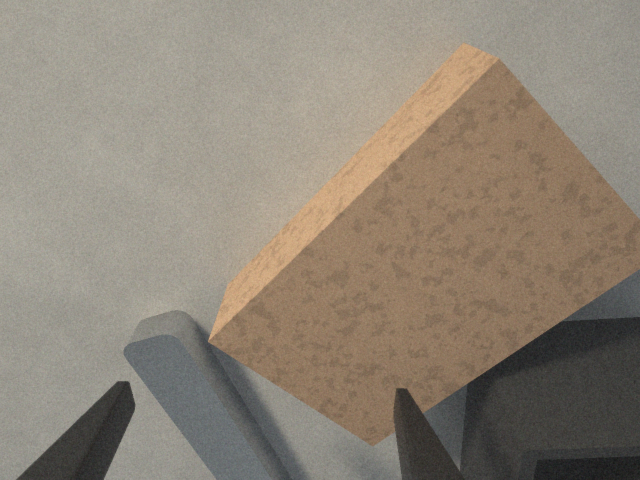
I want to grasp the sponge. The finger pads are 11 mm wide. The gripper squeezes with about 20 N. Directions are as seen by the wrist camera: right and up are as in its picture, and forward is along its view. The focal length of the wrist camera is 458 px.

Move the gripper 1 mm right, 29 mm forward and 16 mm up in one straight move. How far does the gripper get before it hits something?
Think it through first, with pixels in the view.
Path of the gripper's tip: (263, 396) to (276, 314)
Height above the table: 45 mm to 12 mm
After 18 mm, a finger hits the sponge at (386, 362).
Answer: About 18 mm
